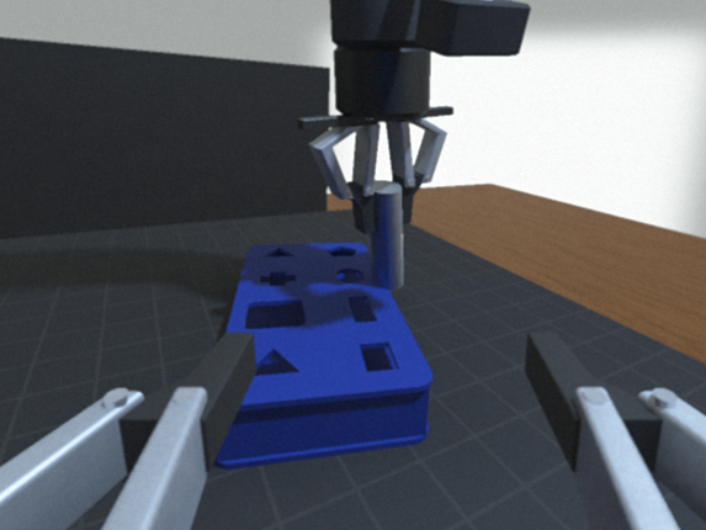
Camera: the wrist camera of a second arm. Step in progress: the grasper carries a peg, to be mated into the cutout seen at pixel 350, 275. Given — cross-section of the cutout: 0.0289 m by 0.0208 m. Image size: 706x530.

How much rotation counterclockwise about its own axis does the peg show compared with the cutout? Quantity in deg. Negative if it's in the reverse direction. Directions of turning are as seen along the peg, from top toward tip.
20

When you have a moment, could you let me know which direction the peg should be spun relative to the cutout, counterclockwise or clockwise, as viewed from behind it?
Clockwise

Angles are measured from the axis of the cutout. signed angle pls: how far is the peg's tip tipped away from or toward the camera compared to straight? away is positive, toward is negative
+10°

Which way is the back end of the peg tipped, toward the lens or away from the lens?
Toward the lens

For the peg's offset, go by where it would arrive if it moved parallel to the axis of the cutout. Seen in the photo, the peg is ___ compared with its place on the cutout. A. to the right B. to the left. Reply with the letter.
A

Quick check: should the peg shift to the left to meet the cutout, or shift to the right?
It should shift to the left.

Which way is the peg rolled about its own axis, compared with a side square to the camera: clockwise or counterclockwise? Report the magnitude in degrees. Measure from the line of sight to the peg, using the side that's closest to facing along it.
counterclockwise, 31°

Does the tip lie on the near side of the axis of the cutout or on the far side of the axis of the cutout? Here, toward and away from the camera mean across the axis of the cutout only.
near side
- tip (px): [387, 279]
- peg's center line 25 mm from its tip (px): [386, 248]
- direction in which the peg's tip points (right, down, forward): [0.03, 0.94, 0.35]
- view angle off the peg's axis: 57°
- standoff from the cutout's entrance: 2 mm
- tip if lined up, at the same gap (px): [350, 272]
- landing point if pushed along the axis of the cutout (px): [387, 282]
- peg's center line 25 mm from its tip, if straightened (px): [389, 245]
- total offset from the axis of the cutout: 29 mm
